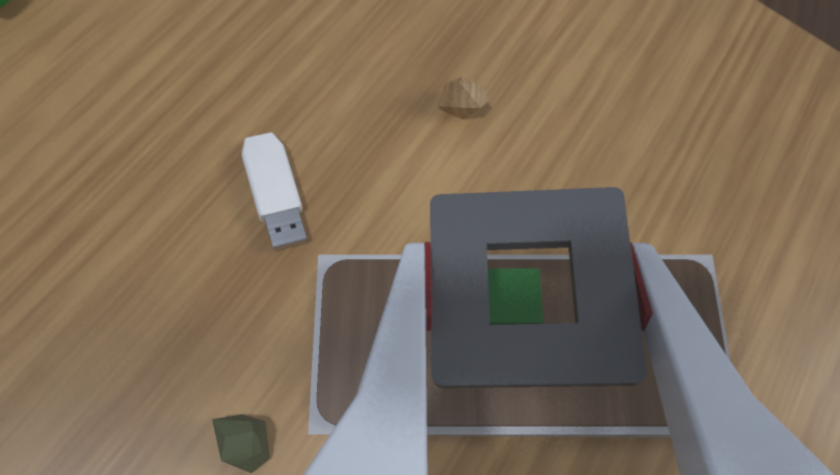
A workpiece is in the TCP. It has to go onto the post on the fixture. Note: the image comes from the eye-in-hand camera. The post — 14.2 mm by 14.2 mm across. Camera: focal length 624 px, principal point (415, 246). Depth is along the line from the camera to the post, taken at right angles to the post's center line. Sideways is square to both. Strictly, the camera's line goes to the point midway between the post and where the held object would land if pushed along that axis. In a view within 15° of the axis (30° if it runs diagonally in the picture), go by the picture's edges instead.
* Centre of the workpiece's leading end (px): (529, 288)
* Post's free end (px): (513, 295)
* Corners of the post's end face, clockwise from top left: (484, 268), (539, 268), (543, 322), (486, 322)
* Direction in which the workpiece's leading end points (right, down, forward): [0.10, 0.35, 0.93]
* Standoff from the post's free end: 23.1 mm
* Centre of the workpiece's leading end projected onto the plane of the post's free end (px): (513, 313)
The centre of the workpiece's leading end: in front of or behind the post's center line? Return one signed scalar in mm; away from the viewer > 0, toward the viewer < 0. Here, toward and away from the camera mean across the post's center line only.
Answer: -4.2
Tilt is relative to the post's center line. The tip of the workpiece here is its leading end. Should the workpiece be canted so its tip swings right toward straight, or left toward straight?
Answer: Left
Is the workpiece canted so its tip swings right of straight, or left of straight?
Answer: Right
